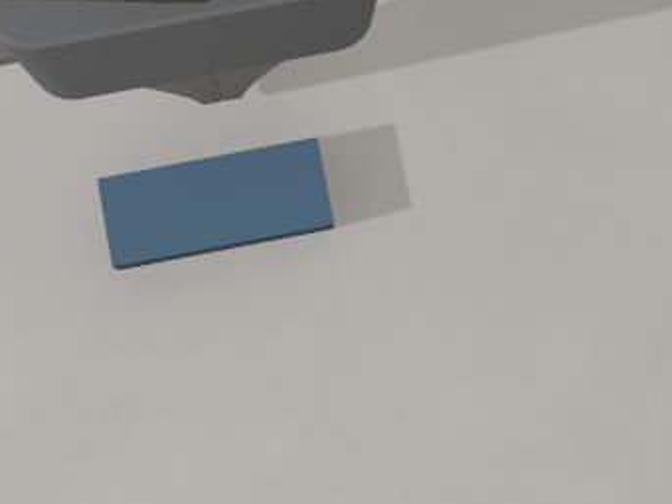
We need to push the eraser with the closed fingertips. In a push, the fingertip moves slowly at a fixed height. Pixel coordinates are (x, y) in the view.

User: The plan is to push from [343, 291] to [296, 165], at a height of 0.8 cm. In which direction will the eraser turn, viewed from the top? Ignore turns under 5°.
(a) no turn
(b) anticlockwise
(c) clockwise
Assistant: b
